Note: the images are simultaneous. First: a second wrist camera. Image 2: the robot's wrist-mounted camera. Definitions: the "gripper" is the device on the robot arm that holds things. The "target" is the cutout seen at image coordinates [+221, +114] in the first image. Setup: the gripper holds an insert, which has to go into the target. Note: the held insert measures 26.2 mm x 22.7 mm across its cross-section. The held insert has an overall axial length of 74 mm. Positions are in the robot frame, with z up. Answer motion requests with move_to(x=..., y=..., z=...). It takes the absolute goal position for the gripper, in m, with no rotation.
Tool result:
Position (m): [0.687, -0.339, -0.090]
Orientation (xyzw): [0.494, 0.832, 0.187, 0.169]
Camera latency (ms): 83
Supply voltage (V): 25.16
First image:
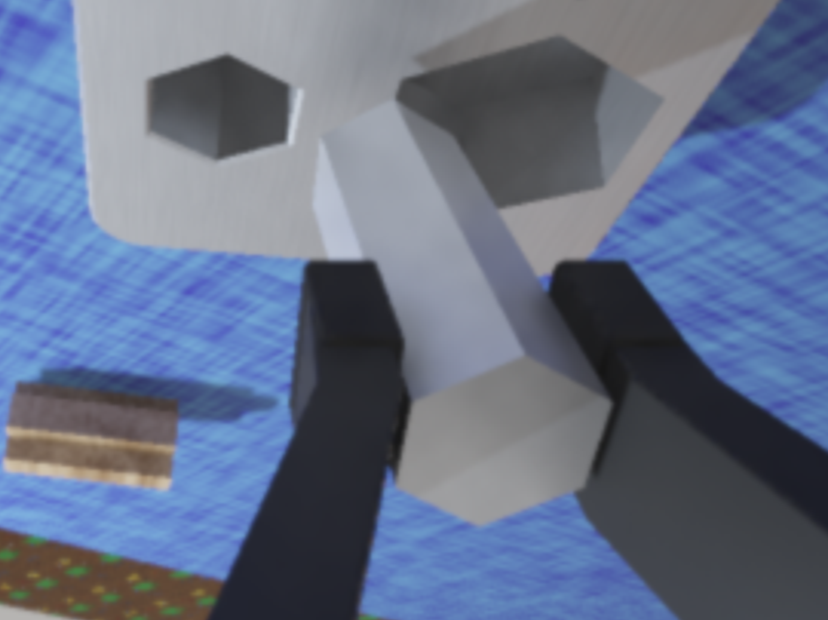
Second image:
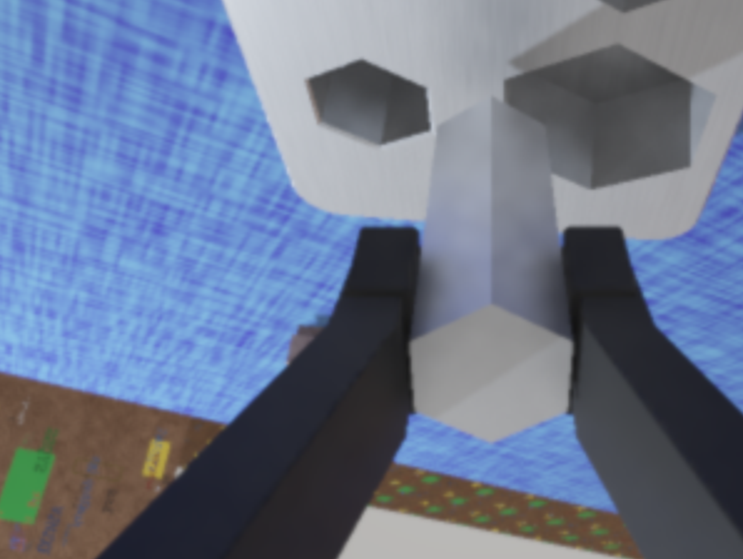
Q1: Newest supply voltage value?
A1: 25.16 V
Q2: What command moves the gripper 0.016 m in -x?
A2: move_to(x=0.671, y=-0.339, z=-0.090)
